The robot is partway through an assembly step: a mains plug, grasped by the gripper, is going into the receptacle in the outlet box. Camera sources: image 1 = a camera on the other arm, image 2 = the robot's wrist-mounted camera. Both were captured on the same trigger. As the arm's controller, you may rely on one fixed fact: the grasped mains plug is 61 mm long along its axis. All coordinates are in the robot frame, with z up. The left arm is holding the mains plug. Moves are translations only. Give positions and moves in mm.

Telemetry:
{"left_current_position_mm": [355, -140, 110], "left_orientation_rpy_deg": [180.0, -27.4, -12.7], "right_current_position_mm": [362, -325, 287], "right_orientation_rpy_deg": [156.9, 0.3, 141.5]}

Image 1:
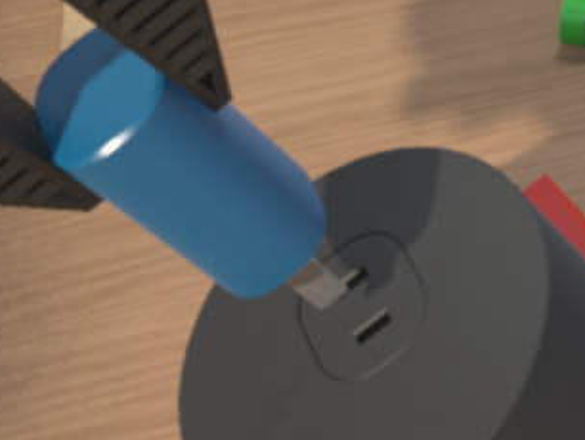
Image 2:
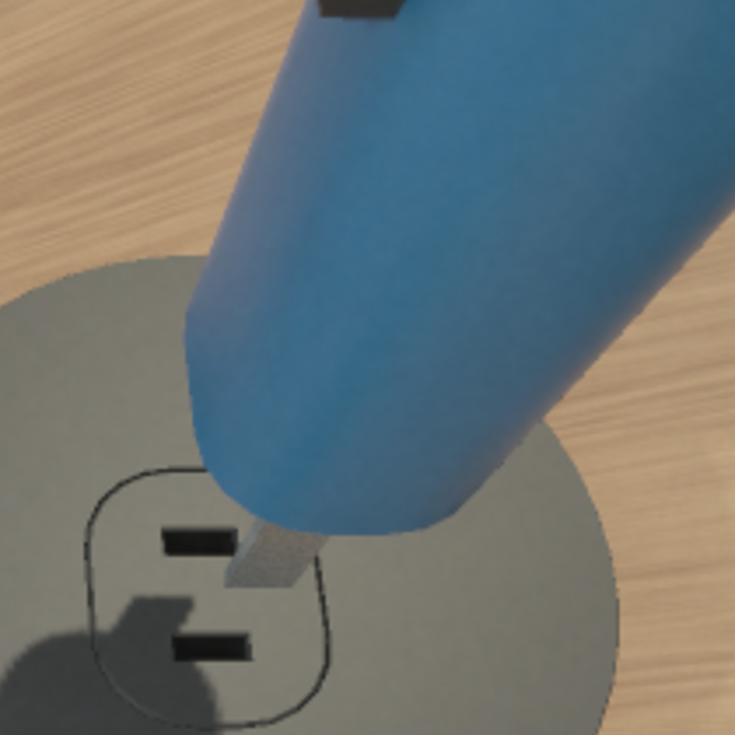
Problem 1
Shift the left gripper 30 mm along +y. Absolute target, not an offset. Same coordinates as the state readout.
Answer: [355, -110, 110]
